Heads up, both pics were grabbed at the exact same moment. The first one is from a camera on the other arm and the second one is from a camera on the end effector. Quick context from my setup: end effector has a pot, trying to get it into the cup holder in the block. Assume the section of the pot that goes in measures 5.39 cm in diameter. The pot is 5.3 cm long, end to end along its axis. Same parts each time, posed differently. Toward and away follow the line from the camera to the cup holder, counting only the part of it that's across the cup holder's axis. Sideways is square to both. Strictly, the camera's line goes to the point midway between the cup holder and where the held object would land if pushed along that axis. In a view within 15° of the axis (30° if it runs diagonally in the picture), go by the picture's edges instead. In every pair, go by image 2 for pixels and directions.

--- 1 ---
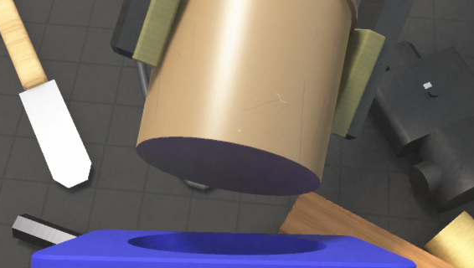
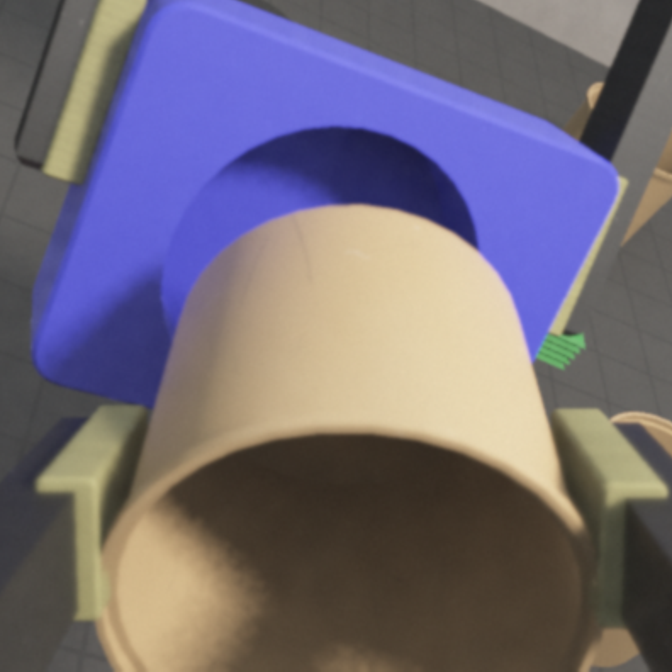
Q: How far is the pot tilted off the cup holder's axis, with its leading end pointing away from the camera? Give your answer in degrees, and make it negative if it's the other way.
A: -1
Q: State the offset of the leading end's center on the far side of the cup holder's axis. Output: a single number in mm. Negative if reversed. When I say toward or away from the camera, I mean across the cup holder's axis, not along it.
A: 3
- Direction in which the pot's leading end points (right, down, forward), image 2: [0.03, -0.52, 0.85]

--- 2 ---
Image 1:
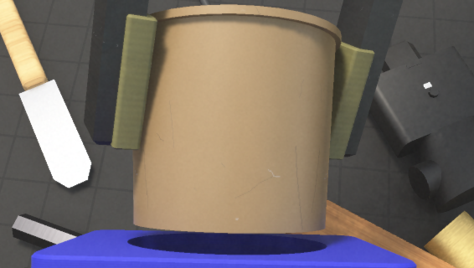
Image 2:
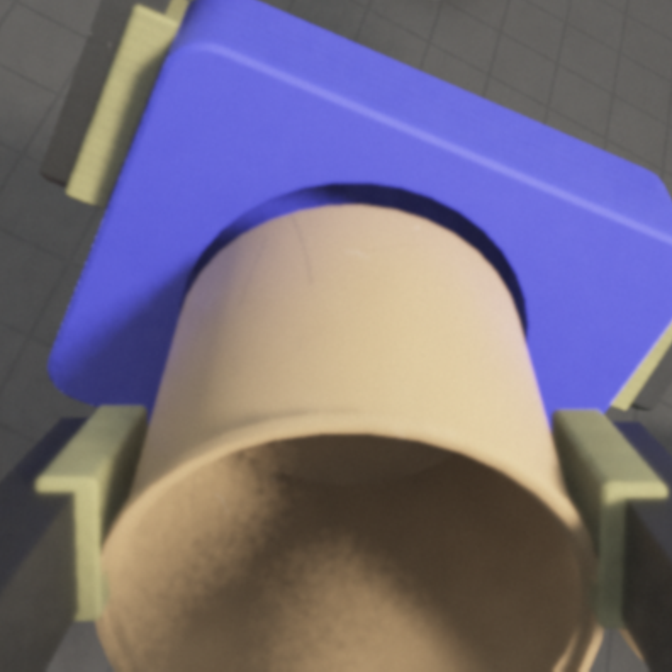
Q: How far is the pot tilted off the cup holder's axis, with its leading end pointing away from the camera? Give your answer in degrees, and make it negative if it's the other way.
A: 0
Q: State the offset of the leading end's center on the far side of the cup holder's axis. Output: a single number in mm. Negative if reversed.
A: 0
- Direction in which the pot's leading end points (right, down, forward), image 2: [0.03, -0.52, 0.85]

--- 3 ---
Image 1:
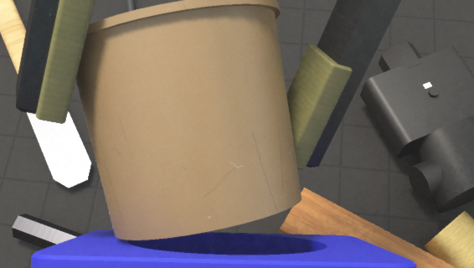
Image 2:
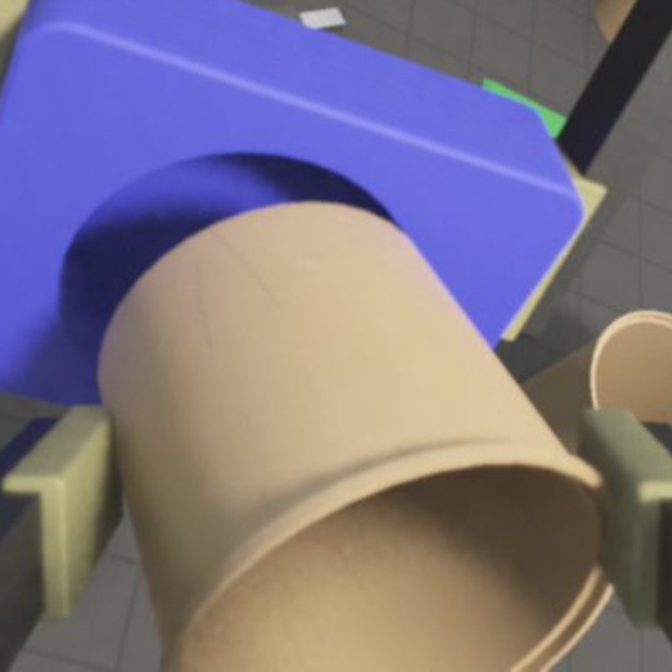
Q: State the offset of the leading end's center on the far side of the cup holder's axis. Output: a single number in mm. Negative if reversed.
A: 3
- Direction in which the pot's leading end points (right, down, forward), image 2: [-0.33, -0.60, 0.73]

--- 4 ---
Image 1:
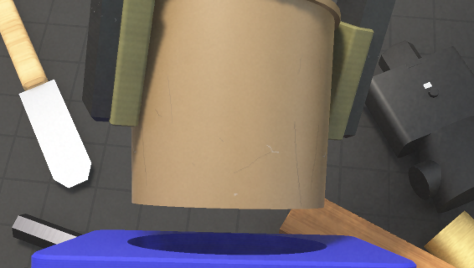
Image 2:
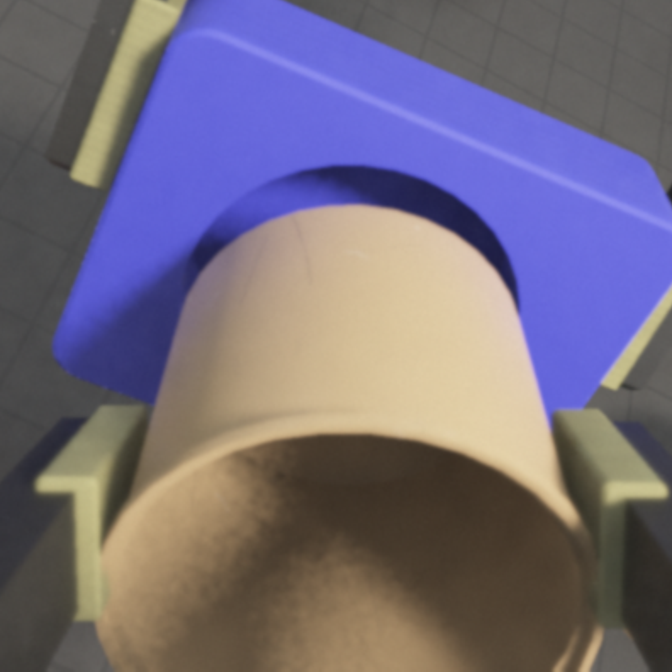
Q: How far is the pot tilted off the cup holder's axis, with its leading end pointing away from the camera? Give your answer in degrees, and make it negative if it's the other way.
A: 0
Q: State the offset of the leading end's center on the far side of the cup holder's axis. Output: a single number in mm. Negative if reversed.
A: 0
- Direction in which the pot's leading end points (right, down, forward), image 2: [0.03, -0.52, 0.85]

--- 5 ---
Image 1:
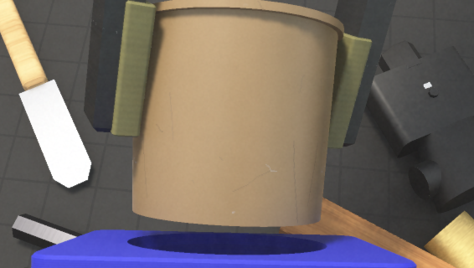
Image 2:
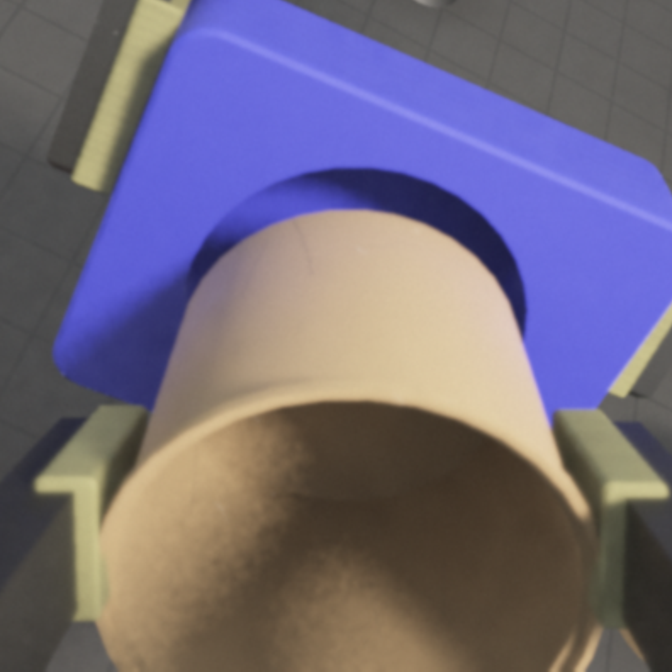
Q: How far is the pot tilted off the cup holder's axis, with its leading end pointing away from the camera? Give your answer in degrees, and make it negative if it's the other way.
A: 4
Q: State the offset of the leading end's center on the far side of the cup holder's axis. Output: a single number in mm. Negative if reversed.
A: 3
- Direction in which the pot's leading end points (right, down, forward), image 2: [0.03, -0.45, 0.89]

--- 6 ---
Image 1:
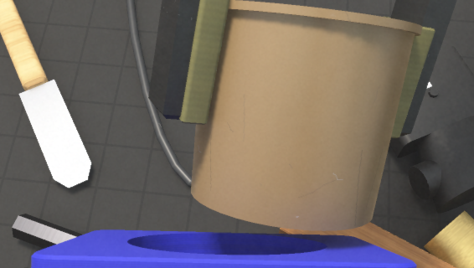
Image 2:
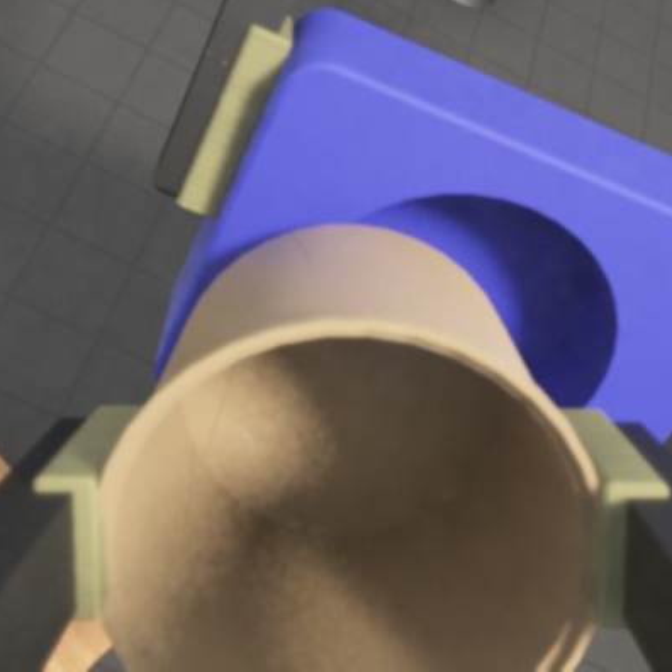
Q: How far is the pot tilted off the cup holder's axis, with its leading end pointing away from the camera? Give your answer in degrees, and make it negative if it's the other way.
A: 15
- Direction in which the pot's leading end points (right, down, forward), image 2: [0.02, -0.28, 0.96]
